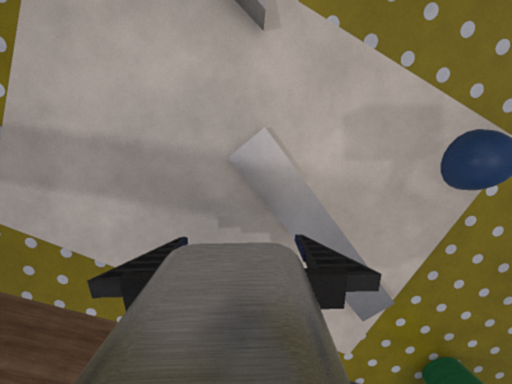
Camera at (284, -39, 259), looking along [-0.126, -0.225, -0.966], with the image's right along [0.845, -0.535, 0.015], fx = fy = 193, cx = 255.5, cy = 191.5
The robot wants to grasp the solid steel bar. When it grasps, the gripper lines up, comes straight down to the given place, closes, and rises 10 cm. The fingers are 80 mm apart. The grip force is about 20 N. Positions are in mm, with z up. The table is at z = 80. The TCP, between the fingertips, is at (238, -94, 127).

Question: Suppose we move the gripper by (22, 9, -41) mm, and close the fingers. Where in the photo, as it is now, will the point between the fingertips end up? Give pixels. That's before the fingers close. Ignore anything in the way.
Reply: (258, 198)

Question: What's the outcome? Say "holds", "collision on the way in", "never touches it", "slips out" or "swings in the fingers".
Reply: collision on the way in

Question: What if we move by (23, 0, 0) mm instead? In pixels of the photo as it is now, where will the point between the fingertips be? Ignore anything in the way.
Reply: (267, 223)

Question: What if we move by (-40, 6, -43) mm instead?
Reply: (206, 232)

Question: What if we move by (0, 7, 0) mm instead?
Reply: (236, 231)
